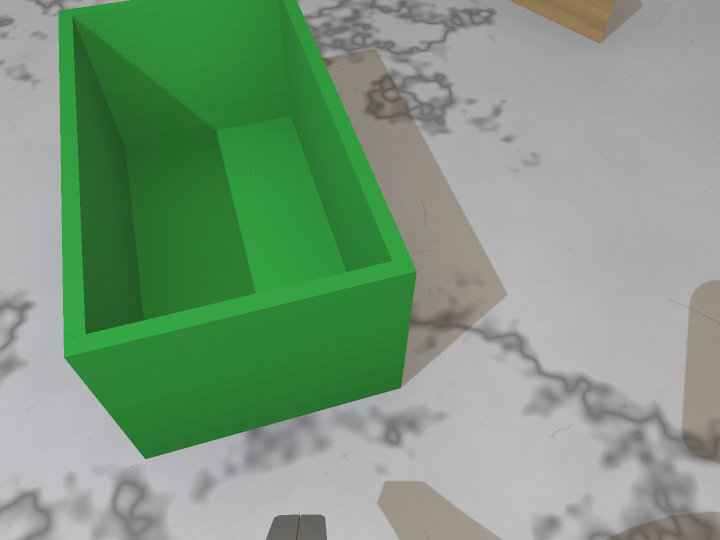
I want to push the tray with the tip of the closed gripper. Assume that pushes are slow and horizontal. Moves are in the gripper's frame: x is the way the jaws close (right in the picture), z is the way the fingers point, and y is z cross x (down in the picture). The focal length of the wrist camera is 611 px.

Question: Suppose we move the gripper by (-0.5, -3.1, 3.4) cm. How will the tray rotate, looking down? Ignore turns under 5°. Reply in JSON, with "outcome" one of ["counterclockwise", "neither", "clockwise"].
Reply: {"outcome": "neither"}
